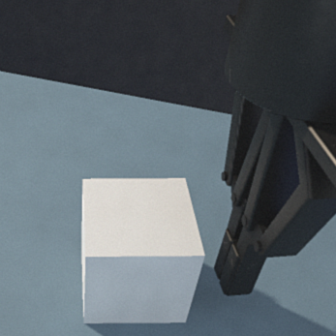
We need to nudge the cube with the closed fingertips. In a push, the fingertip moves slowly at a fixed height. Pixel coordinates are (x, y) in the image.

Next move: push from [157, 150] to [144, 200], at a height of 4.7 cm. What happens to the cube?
It slides along with almost no turn.
